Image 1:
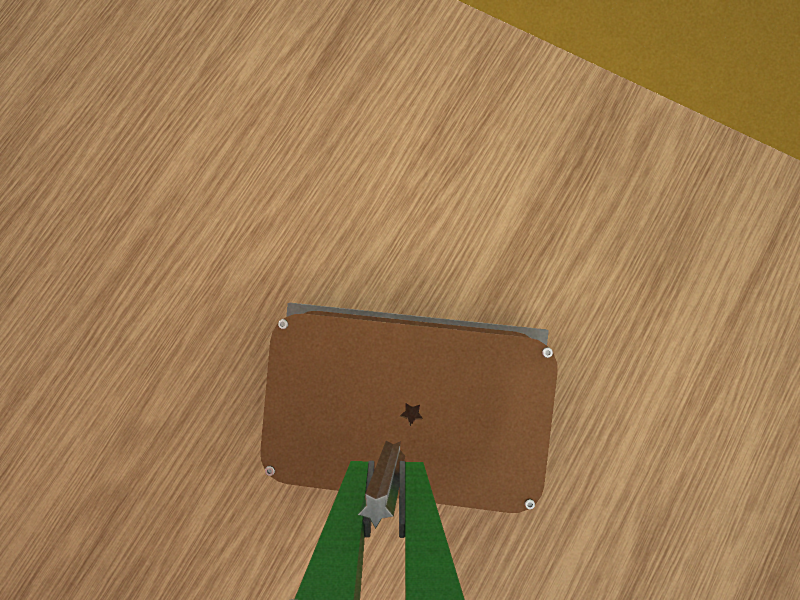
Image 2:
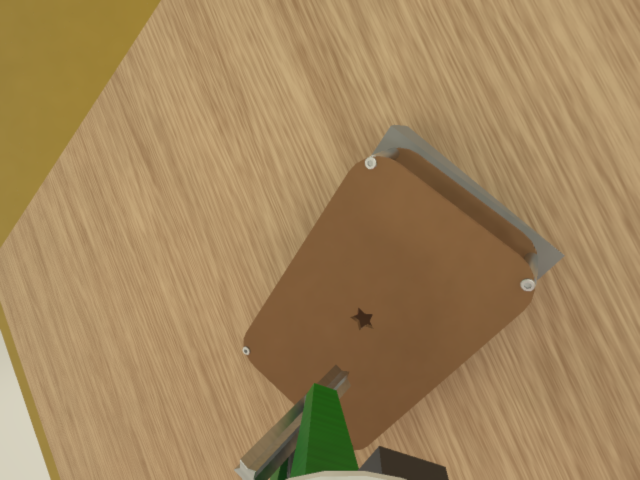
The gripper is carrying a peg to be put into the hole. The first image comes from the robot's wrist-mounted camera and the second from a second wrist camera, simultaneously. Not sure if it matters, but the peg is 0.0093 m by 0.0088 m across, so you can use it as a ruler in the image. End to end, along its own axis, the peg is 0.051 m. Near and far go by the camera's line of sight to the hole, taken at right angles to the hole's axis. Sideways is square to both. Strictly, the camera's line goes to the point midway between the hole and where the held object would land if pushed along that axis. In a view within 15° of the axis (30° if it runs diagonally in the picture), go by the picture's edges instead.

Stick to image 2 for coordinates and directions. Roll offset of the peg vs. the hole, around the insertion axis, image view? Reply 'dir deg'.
ccw 5

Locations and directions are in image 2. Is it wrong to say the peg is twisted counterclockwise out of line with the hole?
No

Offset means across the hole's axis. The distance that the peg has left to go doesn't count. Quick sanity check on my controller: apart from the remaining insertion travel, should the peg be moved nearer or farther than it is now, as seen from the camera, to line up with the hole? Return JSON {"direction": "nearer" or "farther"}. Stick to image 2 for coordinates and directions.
{"direction": "nearer"}

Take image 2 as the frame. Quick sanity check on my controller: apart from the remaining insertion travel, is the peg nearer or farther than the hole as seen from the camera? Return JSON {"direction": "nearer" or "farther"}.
{"direction": "farther"}

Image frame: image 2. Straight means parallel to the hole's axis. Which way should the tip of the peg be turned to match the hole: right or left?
Left

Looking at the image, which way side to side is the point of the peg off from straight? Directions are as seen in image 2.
Right
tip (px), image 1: (393, 451)
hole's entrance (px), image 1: (411, 413)
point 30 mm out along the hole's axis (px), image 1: (409, 437)
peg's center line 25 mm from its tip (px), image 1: (386, 474)
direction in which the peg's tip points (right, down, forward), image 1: [0.08, 0.05, 1.00]
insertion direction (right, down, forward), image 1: [0.06, -0.04, 1.00]
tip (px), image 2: (341, 376)
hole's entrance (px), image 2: (362, 319)
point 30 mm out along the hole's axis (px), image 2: (331, 358)
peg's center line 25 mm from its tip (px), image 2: (302, 417)
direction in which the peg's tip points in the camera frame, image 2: [0.53, -0.27, 0.80]
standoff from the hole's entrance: 2.73 cm
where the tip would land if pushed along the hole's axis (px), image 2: (368, 338)
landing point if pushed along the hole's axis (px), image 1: (397, 427)
